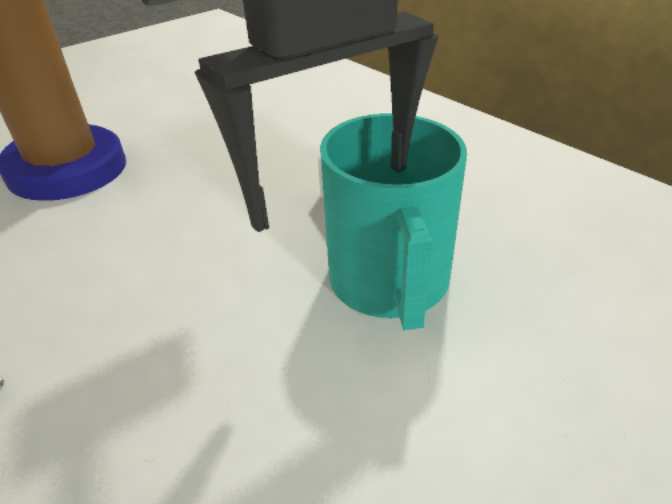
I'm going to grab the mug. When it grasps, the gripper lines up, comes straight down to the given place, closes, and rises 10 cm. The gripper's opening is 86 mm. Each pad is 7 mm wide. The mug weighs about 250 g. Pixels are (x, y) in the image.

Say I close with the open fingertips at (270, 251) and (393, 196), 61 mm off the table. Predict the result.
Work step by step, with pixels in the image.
Way in: clear.
The fingers overlap it by 37 mm from their tips.
Width at the pads: 4 mm
Once gripped, the pads press on it head-on.
Weight: about 250 g
Center of mass: (393, 231), 37 mm horizontally from the middle of where it's gripped
The pads can hold that.
Answer: It's held firmly, and lifts cleanly.
